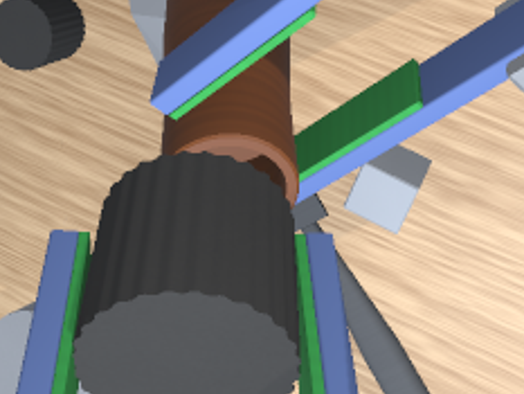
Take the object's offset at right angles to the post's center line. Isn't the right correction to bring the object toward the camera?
No
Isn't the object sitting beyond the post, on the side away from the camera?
No
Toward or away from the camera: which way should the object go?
Away from the camera
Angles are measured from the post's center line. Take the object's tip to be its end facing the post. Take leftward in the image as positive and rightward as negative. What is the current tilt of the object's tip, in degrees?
-2°
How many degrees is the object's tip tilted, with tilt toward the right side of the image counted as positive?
2°
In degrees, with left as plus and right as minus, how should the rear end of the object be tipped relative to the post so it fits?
-2°
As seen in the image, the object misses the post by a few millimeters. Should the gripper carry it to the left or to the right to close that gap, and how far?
To the right, 5 mm
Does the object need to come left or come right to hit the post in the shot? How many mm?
Right, 5 mm
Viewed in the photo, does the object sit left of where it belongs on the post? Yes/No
Yes
